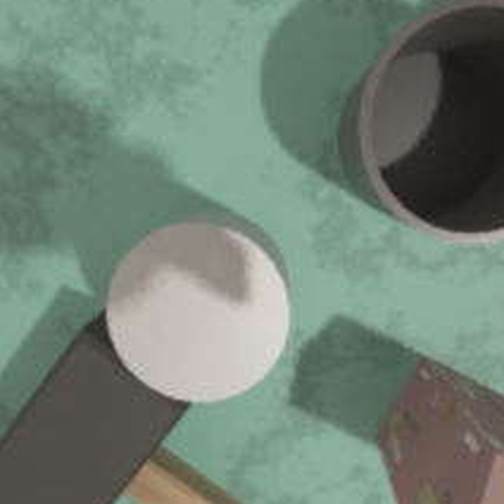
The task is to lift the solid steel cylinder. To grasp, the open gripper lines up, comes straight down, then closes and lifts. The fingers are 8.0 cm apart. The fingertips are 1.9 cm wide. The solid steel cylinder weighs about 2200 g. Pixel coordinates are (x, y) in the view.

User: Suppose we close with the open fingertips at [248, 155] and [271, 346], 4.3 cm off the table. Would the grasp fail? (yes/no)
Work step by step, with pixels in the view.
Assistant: Way in: a finger hits the solid steel cylinder at [254, 384].
Answer: yes
